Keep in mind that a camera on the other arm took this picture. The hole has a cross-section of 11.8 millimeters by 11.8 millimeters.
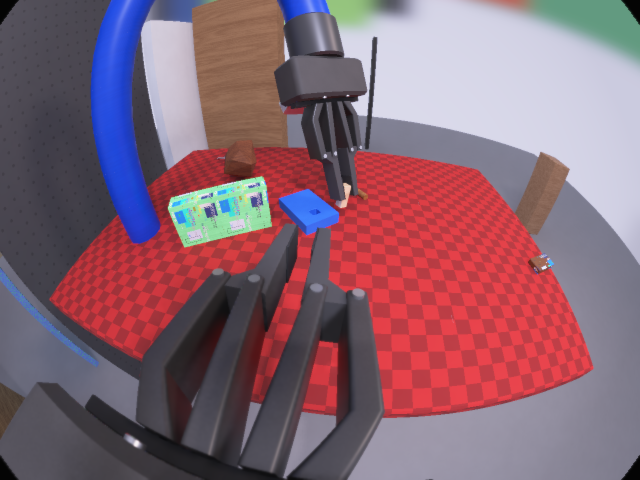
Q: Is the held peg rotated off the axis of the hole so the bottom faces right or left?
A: Left

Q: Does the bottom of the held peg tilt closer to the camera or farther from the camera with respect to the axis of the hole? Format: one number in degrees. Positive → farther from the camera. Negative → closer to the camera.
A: -6

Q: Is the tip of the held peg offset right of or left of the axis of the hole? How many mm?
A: 34 mm right

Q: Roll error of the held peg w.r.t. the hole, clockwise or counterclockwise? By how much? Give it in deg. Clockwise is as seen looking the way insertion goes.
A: Can't tell exactly from this view: somewhere between 32° clockwise and 14° counterclockwise. I'd look again from closer, or from another side.

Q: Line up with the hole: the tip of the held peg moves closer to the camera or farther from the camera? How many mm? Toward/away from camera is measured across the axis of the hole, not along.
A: Hard to tell from this view: somewhere between 14 mm closer and 4 mm closer. I'd look again from closer, or from another side.
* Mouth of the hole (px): (314, 211)
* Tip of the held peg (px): (340, 205)
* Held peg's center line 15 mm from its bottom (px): (343, 195)
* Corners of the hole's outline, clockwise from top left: (308, 210), (316, 208), (321, 212), (313, 215)
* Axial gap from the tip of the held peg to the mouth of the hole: 3 mm
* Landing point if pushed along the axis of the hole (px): (340, 207)
